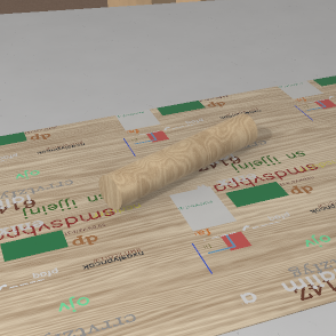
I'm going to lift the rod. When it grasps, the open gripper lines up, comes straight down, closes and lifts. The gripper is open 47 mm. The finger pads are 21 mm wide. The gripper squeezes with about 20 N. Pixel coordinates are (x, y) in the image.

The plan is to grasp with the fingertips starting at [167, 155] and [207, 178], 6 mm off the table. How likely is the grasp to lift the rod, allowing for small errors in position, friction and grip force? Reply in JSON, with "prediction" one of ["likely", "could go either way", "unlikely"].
{"prediction": "likely"}
